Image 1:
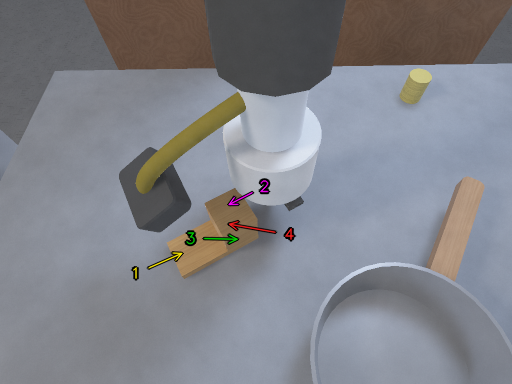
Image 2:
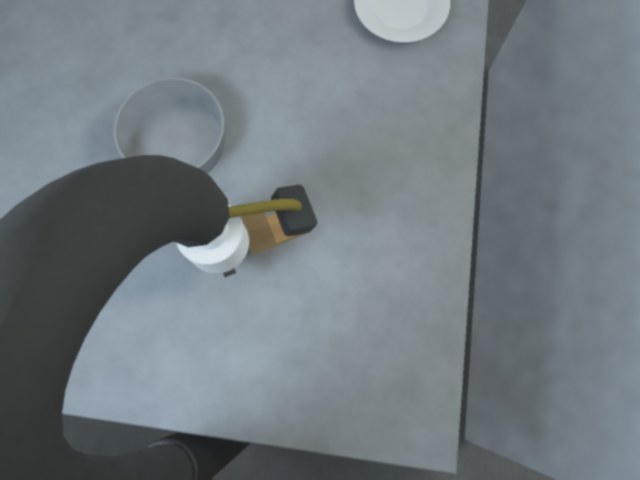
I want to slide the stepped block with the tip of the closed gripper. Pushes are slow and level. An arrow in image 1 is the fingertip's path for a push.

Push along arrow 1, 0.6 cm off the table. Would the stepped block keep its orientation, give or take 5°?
Yes
